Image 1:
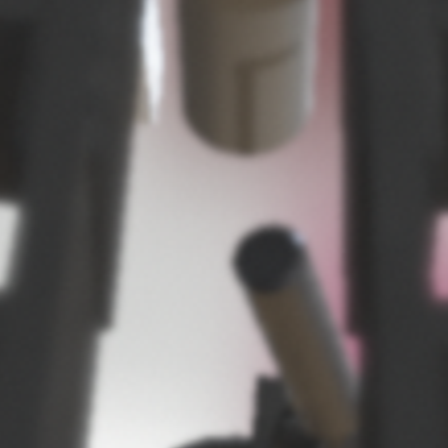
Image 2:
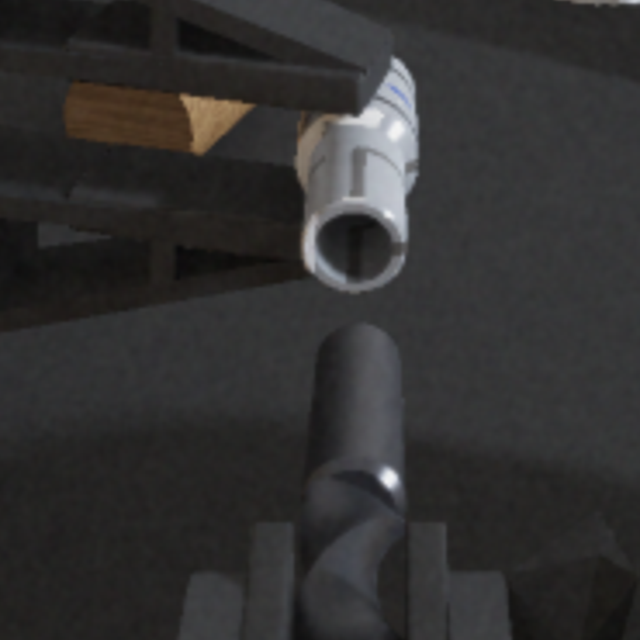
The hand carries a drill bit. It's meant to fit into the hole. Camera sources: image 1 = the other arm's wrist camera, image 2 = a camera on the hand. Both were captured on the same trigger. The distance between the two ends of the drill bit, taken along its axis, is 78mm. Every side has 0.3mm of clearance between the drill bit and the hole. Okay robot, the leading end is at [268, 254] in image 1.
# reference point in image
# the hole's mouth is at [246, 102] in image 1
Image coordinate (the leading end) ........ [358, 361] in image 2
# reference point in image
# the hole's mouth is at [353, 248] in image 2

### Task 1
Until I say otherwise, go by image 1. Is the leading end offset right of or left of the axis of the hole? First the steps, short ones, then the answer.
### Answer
Leading end at [268, 254], hole at [246, 102]
Gap along the axis ≈ 27.2 mm
Pushed straight in, it lands at [270, 95]
Its miss has a component of 24.3 px right
Scale that way ≈ 11.99 px/mm
Offset = 24.3 / 11.99 = 2.0 mm
Answer: Right
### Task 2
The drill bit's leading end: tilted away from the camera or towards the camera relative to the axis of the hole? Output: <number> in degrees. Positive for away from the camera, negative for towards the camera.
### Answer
1
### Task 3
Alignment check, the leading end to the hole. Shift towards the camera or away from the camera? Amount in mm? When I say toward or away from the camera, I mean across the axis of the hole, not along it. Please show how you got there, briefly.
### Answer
Image 1: leading end at [268, 254], hole at [246, 102]
Image 2: leading end at [358, 361], hole at [353, 248]
Let g be the gap along the axis, d the offset away from image 1's camera, and s the offset to the right in image 1
s ≈ 2.0 mm
In image 1 it looks 14.3 mm out along the axis: 0.55 g - 0.84 d + 0.01 s = 14.3
In image 2 it looks 0.8 mm across the axis (right is positive): 1.0 d + 0.03 s = 0.8
Solving: g = 27.1 mm, d = 0.7 mm
Answer: 0.7 mm towards
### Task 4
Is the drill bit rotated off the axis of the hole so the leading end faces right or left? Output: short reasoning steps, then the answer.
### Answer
Leading end at [268, 254]
30 mm back along its center line: [323, 389]
If it were straight, that would be at [266, 389]
The difference has a component of 57.2 px right
At about 9.26 px/mm, that's 57.2 / 9.26 = 6.2 mm
Its tail end leans asin(6.2 / 30) = 12° that way, so its leading end points left
Answer: Left
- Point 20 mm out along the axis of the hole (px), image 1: [246, 223]
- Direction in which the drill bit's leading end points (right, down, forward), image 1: [-0.20, -0.60, -0.77]
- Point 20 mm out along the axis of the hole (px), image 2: [350, 342]
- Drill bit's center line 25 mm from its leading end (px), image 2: [355, 460]
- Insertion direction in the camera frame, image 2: [0.00, -0.39, 0.92]
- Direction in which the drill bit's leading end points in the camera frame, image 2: [-0.01, -0.20, 0.98]
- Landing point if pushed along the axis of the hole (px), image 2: [362, 231]
